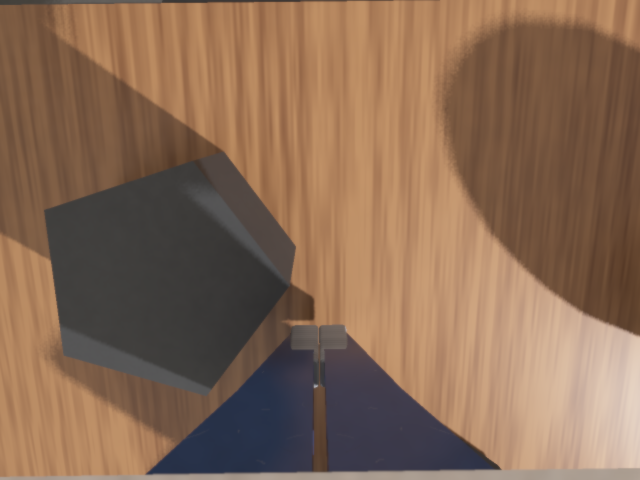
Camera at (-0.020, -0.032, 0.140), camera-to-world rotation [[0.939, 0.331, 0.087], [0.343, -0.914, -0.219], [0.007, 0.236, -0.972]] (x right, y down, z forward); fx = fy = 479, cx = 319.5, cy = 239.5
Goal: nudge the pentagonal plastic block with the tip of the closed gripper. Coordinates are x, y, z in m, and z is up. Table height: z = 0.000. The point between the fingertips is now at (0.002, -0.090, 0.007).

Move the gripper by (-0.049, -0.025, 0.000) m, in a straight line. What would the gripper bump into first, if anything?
The pentagonal plastic block
